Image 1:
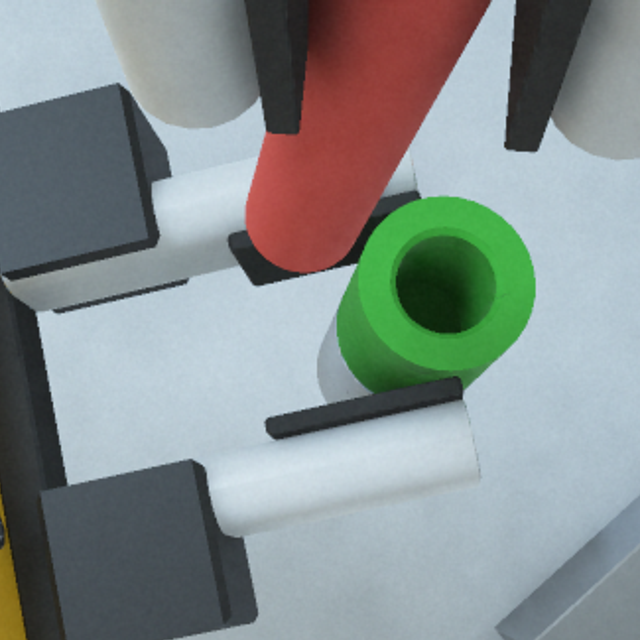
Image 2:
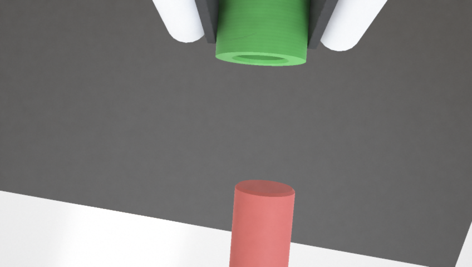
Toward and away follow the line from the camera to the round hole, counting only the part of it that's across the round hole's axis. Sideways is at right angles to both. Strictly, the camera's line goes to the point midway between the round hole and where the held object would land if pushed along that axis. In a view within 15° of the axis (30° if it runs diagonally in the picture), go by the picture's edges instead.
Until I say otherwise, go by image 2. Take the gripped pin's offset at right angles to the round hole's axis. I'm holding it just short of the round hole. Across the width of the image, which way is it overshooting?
To the right.
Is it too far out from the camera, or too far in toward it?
Too far in toward the camera, 19.1 mm.
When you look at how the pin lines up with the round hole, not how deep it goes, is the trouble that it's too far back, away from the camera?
No
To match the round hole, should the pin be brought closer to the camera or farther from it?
Farther
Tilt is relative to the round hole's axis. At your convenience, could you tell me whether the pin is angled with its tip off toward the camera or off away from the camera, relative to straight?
Toward
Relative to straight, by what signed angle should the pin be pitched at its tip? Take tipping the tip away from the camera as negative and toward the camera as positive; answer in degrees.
-2°
